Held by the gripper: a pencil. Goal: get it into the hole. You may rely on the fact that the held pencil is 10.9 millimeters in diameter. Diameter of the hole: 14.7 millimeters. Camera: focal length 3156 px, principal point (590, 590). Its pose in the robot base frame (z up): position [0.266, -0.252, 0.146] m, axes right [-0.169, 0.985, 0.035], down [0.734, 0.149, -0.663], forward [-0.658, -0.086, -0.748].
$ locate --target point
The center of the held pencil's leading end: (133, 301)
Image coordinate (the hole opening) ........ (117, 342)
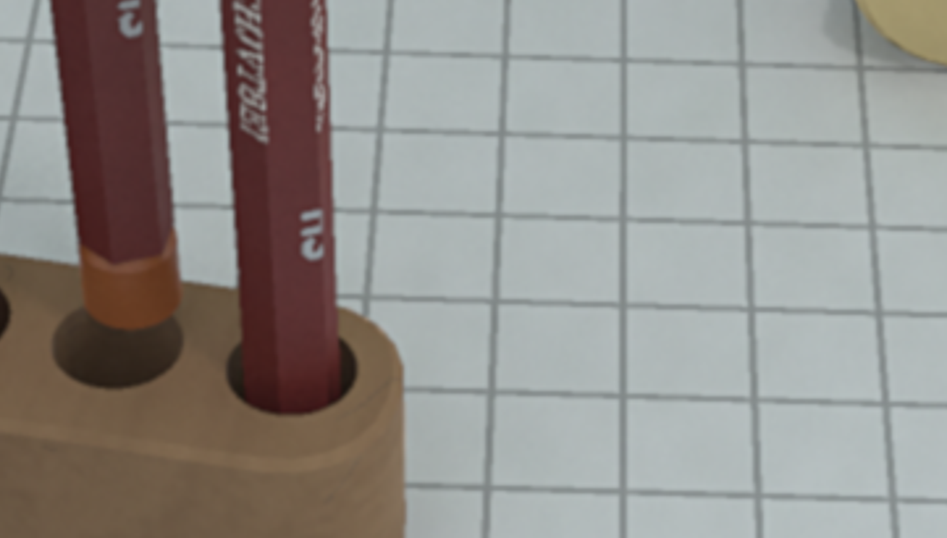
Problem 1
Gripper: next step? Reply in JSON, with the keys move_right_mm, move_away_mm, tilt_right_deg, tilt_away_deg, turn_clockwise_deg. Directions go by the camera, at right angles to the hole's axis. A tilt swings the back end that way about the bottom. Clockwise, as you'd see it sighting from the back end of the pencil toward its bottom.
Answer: {"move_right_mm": -2.2, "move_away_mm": -3.5, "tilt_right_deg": 0, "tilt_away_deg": 0, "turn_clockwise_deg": 0}
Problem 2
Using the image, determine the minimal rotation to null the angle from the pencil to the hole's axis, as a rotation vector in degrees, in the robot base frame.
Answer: [0, 0, 0]
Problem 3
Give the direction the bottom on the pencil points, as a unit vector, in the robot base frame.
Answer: [0.00, 0.00, -1.00]
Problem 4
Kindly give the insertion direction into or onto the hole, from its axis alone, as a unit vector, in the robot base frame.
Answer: [0.00, 0.00, -1.00]
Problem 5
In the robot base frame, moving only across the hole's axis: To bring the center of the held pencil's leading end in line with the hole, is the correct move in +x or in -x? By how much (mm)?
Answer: +x, 4.0 mm
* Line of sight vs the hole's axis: 46 degrees
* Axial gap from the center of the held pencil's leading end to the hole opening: 2.8 mm
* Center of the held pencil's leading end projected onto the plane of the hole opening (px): (135, 319)
